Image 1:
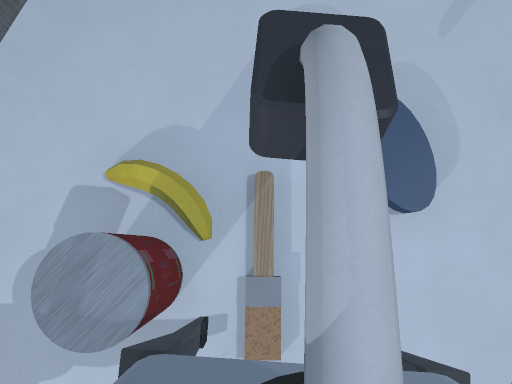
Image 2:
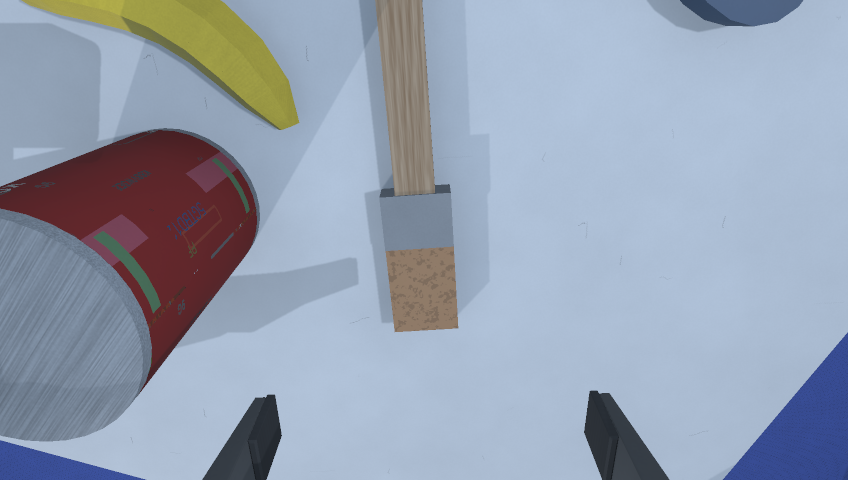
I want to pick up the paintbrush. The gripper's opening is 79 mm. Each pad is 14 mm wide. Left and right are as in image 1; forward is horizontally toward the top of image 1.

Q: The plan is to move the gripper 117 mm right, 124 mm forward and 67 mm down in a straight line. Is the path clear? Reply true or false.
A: true
